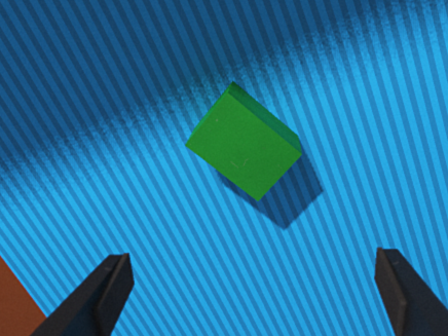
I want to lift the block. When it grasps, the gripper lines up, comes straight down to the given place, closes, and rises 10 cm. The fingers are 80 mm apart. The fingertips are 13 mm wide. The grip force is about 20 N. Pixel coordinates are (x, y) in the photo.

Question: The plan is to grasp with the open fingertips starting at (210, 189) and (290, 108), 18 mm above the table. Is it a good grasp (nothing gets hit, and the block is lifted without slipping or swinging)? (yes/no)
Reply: yes
